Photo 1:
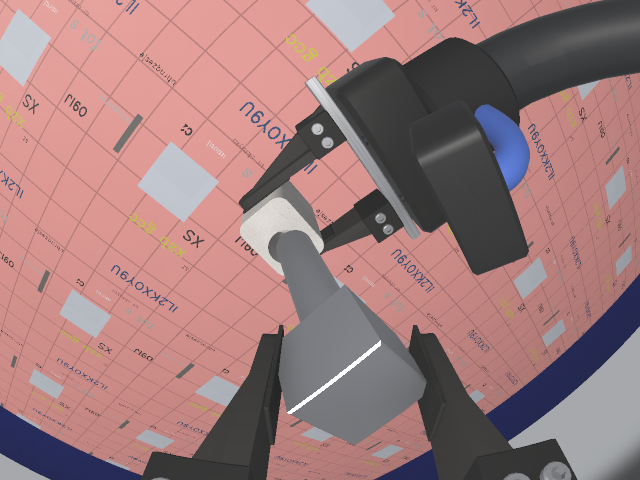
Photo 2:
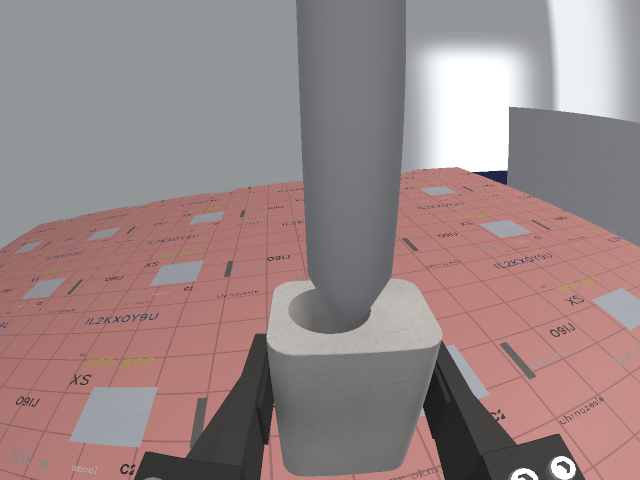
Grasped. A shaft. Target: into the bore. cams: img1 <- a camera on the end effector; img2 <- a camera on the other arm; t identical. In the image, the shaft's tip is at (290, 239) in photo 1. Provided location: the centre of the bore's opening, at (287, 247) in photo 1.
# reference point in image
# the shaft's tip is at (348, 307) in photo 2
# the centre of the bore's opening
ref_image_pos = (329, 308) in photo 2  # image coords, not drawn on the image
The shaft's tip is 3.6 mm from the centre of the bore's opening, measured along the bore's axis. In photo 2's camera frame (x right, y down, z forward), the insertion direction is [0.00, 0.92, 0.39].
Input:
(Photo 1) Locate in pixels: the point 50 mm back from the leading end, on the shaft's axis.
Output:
(314, 291)
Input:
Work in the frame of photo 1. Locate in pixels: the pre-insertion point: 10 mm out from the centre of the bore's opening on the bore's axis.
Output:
(288, 256)
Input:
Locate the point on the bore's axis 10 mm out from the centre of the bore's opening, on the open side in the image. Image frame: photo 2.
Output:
(330, 269)
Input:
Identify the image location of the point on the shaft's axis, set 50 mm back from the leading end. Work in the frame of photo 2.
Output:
(351, 48)
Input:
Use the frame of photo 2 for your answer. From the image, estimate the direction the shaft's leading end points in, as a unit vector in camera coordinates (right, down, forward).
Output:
[0.02, 0.87, 0.50]
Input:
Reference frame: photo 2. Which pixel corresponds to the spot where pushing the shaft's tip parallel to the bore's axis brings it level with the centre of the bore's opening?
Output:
(347, 320)
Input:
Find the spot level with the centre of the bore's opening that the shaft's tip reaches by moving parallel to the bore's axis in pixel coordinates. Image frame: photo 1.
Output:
(290, 236)
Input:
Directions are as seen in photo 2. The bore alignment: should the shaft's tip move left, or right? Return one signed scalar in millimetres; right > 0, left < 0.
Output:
-4.2
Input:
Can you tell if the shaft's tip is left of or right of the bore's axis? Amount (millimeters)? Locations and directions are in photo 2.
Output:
right, 4.2 mm
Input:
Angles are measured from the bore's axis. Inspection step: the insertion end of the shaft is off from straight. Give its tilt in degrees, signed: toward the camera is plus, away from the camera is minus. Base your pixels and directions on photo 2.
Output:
-7°
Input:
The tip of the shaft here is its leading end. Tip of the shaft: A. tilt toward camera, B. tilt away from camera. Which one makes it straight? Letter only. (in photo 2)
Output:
A
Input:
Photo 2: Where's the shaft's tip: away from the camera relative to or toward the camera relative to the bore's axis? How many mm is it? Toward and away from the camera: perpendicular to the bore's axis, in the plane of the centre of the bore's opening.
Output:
toward, 4.7 mm
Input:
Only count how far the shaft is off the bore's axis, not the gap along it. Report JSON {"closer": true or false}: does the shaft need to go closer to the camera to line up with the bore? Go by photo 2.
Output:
{"closer": false}
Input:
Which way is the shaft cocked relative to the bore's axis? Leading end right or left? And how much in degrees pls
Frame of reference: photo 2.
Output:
right, 1°
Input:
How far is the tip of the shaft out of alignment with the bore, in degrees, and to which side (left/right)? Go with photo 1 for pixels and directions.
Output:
7 degrees, left
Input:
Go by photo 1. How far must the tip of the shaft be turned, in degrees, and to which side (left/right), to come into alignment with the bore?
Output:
7 degrees, right
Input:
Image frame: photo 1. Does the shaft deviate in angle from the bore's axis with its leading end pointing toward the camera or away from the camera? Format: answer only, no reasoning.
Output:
away
